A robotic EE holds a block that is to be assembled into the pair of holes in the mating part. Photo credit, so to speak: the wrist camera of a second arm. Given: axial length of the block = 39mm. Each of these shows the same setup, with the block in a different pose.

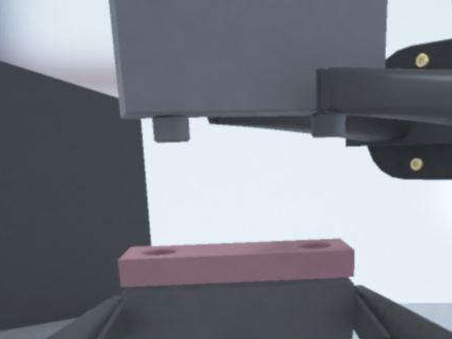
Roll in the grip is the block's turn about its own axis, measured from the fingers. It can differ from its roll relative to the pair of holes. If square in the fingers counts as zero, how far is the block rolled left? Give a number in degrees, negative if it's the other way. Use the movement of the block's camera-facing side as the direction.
29
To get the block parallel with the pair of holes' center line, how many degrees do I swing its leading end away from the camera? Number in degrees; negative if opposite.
0
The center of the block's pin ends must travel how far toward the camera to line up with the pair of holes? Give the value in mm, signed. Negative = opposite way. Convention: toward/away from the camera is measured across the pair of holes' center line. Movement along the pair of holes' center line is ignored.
0

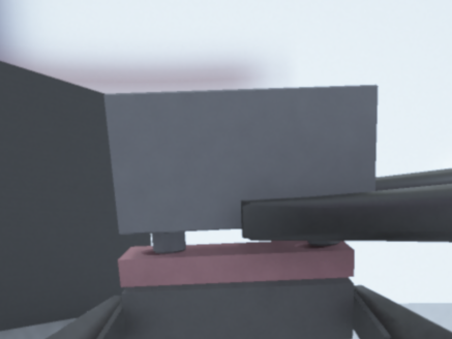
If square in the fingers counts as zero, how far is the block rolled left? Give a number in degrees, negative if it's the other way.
5
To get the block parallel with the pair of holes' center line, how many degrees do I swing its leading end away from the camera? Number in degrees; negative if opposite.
1
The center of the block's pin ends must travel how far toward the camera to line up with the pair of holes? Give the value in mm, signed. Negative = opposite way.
-1

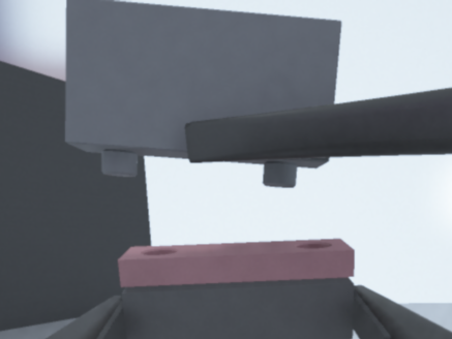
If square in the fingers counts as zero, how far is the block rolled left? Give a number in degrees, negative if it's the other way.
0
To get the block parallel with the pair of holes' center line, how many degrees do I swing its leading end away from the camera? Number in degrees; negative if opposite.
7
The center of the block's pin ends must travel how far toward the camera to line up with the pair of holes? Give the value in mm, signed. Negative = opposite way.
1
